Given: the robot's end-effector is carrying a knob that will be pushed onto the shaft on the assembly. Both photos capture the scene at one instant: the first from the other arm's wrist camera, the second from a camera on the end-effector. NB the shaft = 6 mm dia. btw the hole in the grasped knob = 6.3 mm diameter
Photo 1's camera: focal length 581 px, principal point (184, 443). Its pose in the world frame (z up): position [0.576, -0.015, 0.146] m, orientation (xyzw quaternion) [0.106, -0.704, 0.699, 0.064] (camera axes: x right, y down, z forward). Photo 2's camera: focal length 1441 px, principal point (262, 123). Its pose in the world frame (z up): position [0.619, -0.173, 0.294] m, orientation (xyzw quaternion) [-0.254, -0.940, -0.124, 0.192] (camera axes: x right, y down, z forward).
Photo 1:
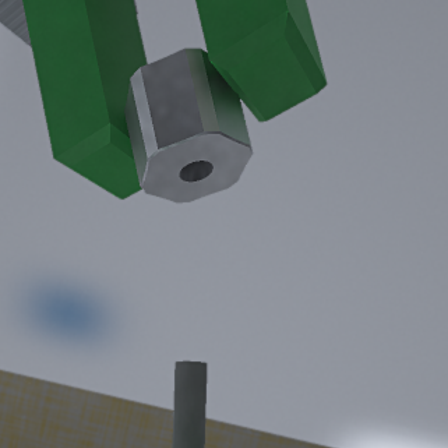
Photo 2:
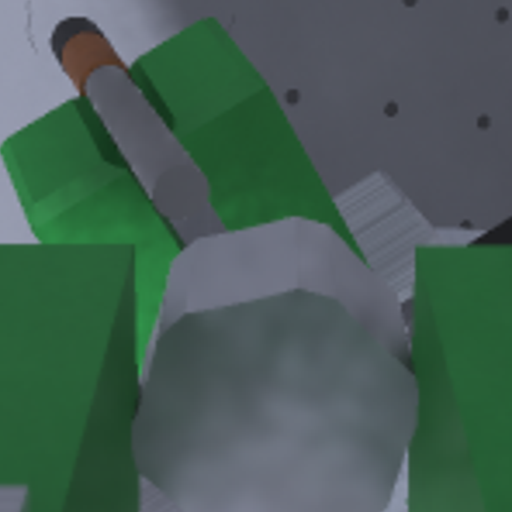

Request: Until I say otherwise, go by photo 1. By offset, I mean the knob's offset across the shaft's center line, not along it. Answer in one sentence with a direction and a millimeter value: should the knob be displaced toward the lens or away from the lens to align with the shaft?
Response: It should be displaced 1.2 mm away from the lens.
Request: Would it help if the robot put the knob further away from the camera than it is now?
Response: Yes
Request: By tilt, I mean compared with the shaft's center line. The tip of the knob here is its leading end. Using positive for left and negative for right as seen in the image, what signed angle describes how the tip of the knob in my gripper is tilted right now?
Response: -14°
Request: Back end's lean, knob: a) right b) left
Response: b
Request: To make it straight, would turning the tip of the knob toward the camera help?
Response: No
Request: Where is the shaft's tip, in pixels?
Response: (191, 362)
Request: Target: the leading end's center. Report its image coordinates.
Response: (196, 171)
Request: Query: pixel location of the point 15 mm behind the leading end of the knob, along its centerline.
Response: (179, 95)
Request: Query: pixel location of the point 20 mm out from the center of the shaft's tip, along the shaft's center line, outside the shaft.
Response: (195, 253)
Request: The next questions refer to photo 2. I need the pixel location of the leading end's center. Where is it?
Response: (275, 335)
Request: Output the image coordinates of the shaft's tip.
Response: (181, 192)
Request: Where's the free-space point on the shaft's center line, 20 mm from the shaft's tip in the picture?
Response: (228, 260)
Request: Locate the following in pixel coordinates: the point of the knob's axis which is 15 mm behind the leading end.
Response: (274, 421)
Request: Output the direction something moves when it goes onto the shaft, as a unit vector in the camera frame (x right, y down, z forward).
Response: [-0.27, -0.26, 0.93]
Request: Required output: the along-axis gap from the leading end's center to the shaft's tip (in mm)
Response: 34.2 mm
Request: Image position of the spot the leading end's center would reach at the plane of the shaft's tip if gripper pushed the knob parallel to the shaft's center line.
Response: (184, 202)
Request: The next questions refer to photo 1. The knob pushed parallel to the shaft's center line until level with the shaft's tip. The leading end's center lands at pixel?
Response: (189, 362)
